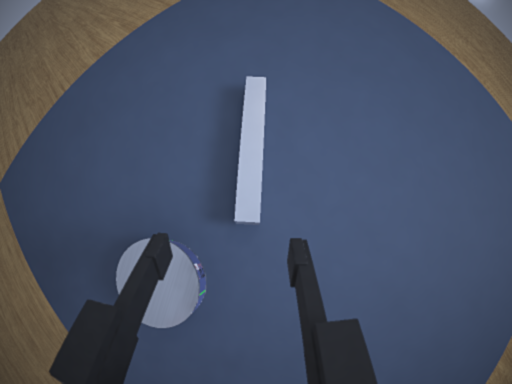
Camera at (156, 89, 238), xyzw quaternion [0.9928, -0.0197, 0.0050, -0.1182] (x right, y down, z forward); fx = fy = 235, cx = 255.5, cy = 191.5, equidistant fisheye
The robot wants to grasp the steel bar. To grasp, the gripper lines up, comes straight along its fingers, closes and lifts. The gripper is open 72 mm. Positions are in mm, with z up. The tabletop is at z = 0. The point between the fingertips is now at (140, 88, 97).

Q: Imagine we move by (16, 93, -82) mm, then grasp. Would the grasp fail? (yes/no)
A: no

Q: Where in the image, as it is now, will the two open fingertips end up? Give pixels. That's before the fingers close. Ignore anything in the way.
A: (215, 154) and (285, 156)

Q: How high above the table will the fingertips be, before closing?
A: 15 mm

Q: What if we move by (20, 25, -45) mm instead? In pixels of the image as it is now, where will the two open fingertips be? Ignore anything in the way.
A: (213, 215) and (302, 217)

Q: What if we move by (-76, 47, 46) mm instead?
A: (44, 158) and (135, 152)
